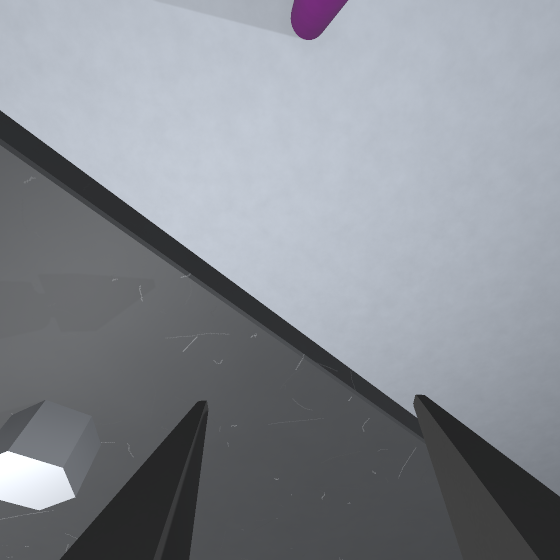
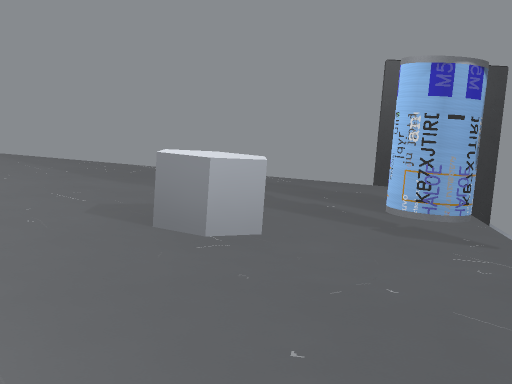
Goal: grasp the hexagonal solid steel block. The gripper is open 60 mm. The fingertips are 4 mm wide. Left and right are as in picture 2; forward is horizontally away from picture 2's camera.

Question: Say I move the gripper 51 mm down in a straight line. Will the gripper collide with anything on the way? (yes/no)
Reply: no
